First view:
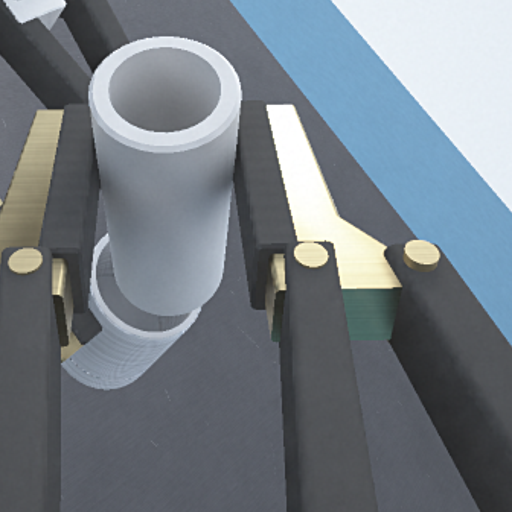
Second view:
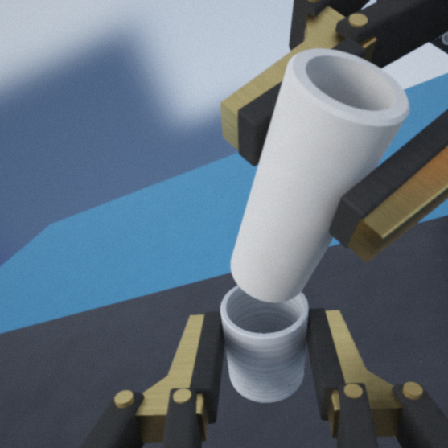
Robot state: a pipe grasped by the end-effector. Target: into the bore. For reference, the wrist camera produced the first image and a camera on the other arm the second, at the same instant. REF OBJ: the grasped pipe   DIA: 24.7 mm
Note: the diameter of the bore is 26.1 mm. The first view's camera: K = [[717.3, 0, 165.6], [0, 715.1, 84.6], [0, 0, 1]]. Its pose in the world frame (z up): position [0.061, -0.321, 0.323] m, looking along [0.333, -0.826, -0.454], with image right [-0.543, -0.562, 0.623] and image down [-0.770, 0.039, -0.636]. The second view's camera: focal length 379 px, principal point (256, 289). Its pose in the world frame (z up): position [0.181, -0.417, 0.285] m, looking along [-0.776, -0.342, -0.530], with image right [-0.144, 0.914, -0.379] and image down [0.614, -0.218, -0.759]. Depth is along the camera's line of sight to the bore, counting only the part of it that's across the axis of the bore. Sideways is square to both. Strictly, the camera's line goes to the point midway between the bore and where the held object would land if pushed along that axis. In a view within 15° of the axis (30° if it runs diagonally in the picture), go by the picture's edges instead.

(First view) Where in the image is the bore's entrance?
(147, 278)

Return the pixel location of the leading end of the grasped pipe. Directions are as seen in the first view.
(168, 263)

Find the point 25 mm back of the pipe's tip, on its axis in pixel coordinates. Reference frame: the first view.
(167, 204)

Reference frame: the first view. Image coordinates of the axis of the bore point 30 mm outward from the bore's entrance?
(196, 218)

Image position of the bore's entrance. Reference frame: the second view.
(264, 305)

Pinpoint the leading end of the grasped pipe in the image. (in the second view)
(269, 269)

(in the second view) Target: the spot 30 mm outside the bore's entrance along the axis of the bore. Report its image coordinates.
(261, 228)

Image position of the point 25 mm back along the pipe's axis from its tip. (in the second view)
(293, 213)

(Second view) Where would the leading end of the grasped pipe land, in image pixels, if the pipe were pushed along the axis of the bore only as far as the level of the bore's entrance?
(269, 301)

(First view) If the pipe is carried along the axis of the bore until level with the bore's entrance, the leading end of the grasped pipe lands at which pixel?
(147, 288)

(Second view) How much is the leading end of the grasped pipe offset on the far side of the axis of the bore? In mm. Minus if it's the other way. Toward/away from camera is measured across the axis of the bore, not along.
2

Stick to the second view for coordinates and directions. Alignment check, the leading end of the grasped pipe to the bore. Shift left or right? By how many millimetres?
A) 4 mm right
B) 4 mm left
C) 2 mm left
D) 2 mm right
C

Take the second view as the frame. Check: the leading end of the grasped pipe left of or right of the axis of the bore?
Right

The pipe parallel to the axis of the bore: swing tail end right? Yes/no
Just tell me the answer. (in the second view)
No

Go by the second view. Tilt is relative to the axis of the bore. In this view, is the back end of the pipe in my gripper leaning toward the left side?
No

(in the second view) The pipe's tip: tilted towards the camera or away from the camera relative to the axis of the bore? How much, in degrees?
15.5° away

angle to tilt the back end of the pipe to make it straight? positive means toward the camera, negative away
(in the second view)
-15.5°

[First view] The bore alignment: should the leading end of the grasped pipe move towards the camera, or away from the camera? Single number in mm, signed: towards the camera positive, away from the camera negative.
-2

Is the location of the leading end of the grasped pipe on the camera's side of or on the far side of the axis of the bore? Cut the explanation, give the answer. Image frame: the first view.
Camera's side
